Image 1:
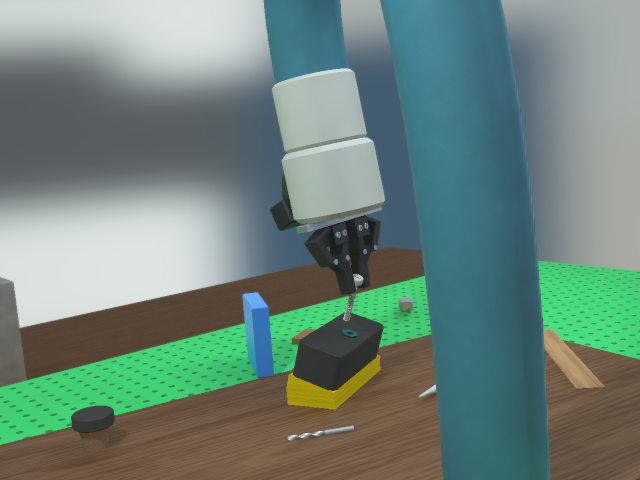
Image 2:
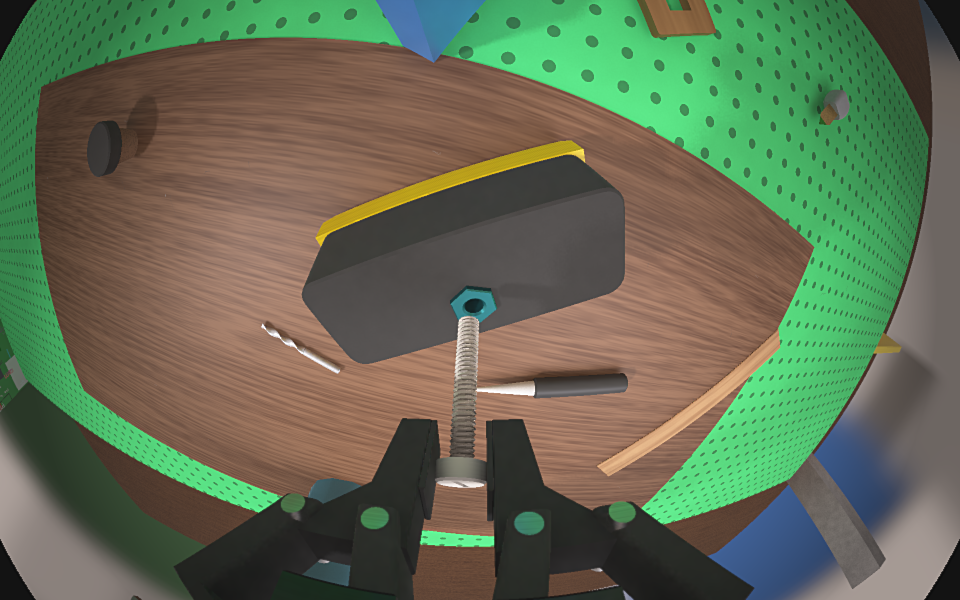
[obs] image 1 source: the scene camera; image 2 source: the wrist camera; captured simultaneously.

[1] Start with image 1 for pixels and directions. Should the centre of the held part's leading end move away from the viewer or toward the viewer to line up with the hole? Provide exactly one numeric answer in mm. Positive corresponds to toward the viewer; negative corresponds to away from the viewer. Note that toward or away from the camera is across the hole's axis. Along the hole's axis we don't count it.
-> 0.5
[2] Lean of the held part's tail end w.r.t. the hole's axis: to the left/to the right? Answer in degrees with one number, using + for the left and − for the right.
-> -1
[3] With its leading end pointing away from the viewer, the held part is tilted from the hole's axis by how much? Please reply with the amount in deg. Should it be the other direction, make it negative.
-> 12
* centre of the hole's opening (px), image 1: (350, 332)
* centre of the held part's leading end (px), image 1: (346, 319)
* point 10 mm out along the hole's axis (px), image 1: (352, 322)
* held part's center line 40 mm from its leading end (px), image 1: (355, 281)
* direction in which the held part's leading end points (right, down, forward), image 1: [-0.19, 0.87, 0.46]
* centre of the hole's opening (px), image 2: (474, 307)
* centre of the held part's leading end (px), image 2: (468, 321)
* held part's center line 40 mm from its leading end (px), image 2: (461, 464)
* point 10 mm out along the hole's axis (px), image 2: (478, 330)
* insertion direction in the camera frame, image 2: [-0.14, -0.66, 0.74]
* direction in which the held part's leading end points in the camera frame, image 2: [0.02, -0.76, 0.65]
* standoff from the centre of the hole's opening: 11.1 mm
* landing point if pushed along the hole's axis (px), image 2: (464, 296)
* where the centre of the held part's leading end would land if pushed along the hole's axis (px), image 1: (343, 330)
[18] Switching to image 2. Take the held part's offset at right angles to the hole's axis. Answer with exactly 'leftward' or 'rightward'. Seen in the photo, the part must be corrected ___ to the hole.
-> rightward
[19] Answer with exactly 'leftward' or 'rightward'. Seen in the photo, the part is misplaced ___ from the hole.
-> leftward
